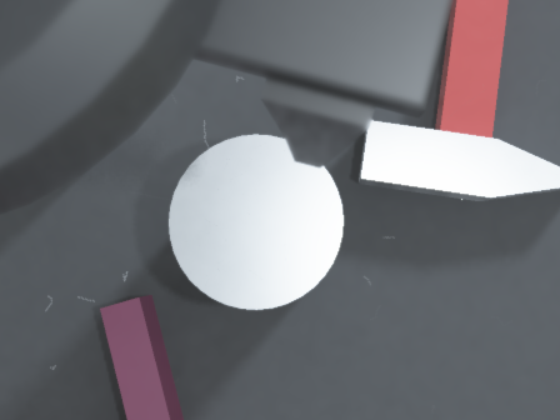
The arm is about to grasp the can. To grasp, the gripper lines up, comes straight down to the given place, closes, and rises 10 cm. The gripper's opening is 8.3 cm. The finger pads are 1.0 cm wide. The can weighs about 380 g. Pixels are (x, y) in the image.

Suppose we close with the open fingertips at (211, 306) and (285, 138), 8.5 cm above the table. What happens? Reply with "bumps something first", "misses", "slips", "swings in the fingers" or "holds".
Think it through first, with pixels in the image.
Way in: clear.
The fingers overlap it by 2.5 cm from their tips.
Width at the pads: 7.3 cm
Once gripped, the pads press on it head-on.
Weight: about 380 g
Center of mass: (264, 226), 0.6 cm horizontally from the middle of where it's gripped
The pads can hold that.
Answer: holds
